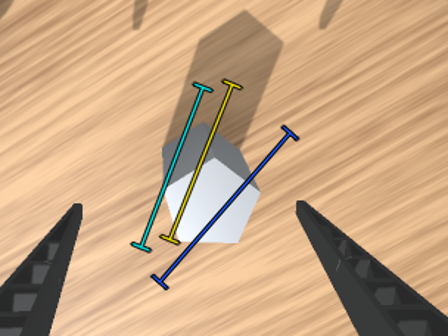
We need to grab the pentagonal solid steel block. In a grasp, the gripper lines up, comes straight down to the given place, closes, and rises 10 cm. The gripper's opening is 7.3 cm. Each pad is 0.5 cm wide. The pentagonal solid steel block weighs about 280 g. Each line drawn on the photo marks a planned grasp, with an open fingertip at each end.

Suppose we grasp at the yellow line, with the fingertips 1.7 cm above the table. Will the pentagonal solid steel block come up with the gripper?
Yes
